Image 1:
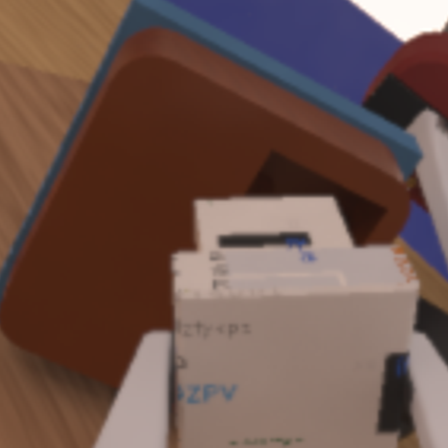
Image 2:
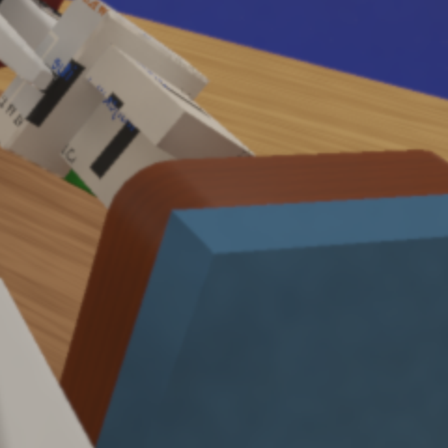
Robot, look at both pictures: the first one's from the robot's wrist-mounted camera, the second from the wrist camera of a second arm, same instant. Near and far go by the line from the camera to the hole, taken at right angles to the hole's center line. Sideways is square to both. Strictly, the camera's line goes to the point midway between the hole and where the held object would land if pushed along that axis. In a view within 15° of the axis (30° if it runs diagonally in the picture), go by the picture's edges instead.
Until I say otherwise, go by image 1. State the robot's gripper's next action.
Tilt the gripped peg's rear end 4° to the left, pivoting on its tip. Turn it 28° clockwise, as seen from its rear end. Move the gripped peg 9.1 mm to the right and 10.4 mm away from the viewer. Then push it straight in.
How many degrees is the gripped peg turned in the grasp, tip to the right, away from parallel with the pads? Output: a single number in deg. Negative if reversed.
-4
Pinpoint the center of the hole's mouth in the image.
(295, 233)
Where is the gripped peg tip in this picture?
(262, 258)
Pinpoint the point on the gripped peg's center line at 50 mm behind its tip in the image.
(291, 383)
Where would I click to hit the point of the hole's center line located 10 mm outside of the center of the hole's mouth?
(298, 252)
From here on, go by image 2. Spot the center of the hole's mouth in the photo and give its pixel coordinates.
(189, 263)
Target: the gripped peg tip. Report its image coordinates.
(179, 186)
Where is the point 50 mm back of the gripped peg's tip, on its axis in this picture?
(84, 90)
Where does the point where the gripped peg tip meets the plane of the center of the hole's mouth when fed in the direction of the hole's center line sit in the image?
(245, 249)
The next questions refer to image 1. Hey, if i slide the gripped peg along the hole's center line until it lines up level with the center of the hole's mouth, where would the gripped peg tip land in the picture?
(257, 204)
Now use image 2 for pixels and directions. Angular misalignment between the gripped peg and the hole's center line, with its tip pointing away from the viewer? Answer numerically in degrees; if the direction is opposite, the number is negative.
+4
